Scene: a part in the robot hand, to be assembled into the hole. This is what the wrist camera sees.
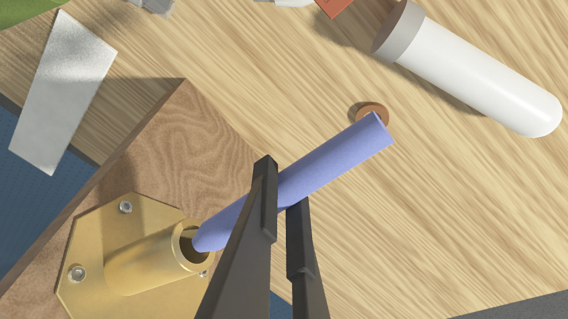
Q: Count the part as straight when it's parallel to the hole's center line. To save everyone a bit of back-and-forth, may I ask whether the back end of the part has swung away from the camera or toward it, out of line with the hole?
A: Away

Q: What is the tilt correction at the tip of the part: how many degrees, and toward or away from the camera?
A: 13° away from the camera

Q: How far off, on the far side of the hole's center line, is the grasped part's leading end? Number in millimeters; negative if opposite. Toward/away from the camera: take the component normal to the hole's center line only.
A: -1.1

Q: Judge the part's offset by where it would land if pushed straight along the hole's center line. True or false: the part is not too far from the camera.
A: True

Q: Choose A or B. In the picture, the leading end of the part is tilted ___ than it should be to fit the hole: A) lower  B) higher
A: A

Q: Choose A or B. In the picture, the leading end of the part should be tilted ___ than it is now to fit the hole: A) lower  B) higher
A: B
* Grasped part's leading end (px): [197, 244]
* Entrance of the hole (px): [195, 244]
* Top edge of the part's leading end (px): [194, 237]
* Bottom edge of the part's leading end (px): [201, 252]
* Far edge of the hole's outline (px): [208, 238]
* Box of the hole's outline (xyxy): [179, 225, 210, 263]
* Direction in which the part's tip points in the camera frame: [-0.79, 0.53, 0.31]
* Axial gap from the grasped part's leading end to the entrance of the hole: 2.6 mm
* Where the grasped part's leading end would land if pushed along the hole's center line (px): [193, 246]
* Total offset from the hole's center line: 1.2 mm
